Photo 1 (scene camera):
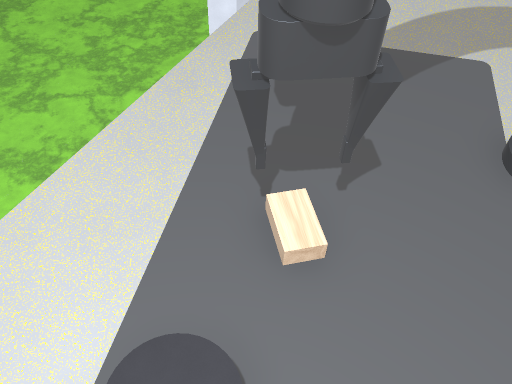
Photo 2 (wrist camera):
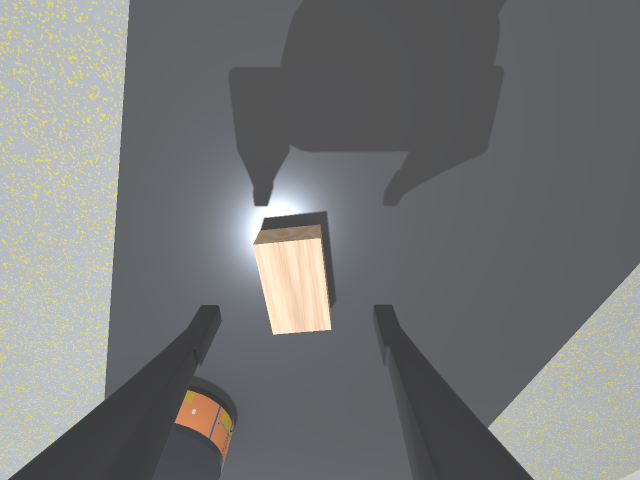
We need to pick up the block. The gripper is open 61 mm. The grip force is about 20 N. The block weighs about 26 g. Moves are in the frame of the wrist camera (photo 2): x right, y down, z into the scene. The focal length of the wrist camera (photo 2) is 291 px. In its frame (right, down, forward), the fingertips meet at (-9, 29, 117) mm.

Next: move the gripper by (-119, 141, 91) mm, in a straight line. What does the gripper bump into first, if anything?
Nothing

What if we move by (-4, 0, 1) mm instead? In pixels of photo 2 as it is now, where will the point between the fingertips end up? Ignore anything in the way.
(286, 312)

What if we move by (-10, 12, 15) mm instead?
(277, 332)
